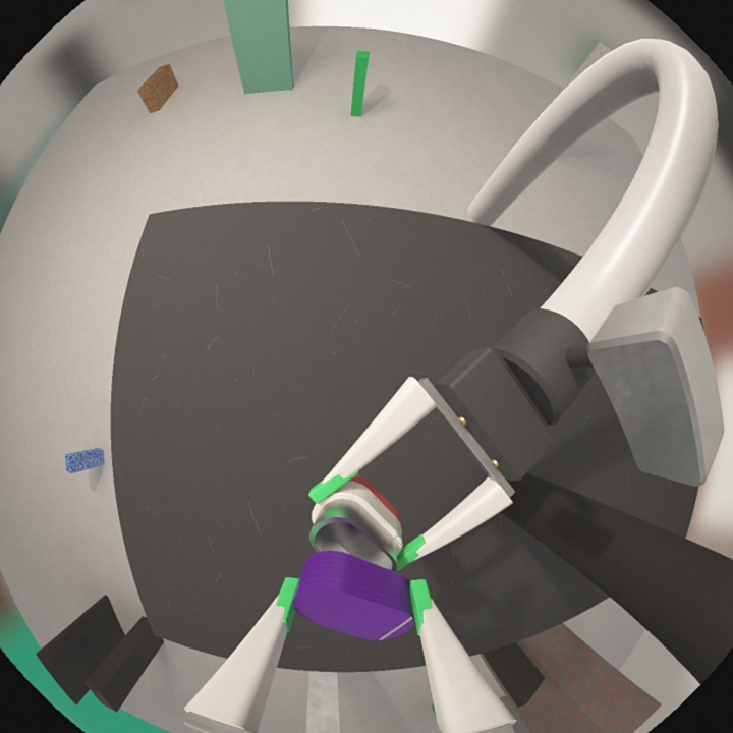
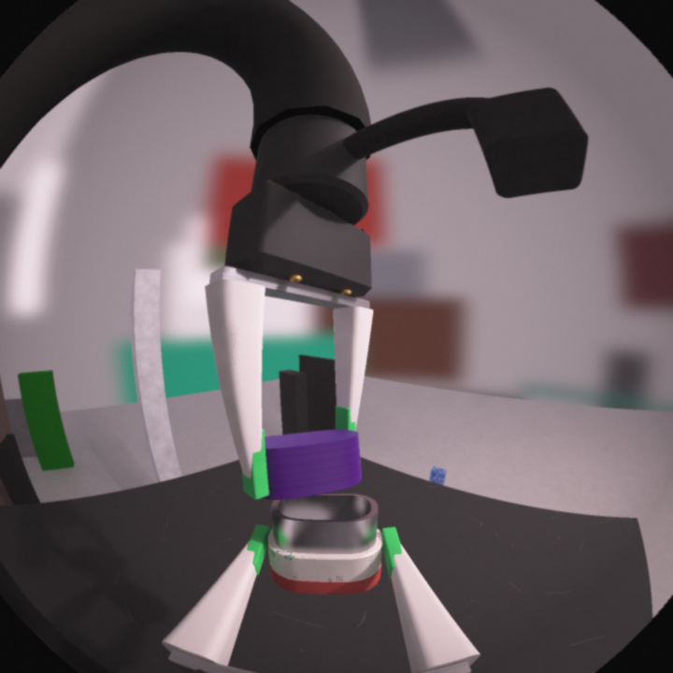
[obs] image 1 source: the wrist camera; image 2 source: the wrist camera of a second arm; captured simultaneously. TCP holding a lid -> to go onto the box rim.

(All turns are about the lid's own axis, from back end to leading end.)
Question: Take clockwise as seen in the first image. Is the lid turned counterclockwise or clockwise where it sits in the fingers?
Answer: clockwise
